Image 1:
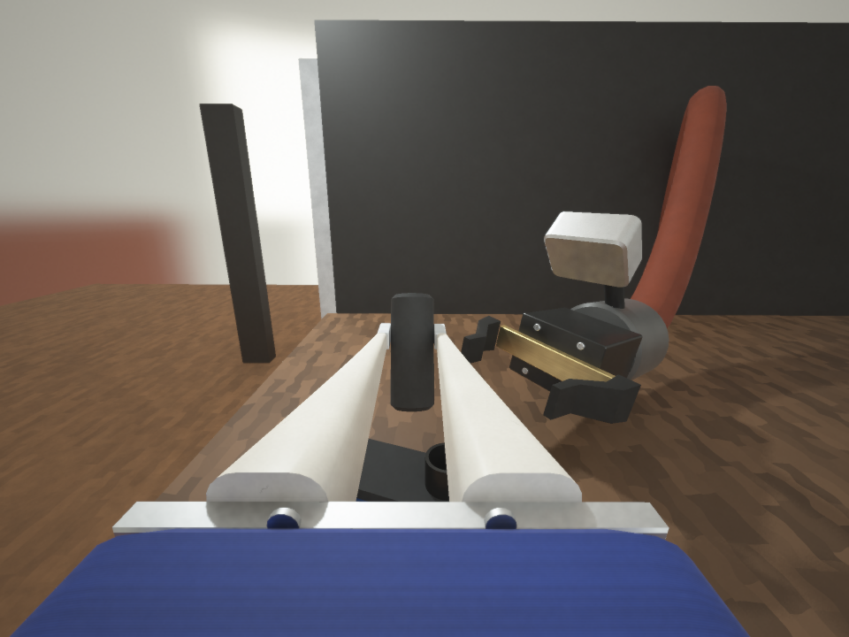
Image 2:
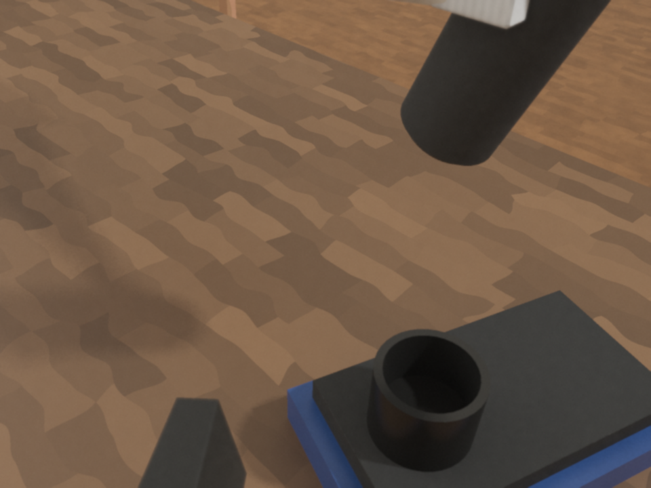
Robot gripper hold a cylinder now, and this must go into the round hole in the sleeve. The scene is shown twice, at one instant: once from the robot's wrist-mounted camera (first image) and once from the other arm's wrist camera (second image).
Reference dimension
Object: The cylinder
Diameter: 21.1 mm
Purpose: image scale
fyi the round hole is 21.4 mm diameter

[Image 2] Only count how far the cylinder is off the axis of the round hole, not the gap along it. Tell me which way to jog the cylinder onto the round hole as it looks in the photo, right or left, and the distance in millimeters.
Right, 7.3 millimeters

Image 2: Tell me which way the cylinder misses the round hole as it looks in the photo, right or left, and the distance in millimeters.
Left, 7.3 millimeters

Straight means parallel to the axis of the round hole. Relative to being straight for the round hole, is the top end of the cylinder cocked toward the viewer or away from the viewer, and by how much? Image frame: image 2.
Toward the viewer, 11°

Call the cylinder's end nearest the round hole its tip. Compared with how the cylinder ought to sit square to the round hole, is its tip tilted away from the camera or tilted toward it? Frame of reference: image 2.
Away from the camera

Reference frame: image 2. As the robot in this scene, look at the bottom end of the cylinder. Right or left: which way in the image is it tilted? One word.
left

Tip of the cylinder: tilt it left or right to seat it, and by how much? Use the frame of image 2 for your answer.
Right by 19°

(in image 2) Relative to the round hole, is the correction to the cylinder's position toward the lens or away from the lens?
Toward the lens
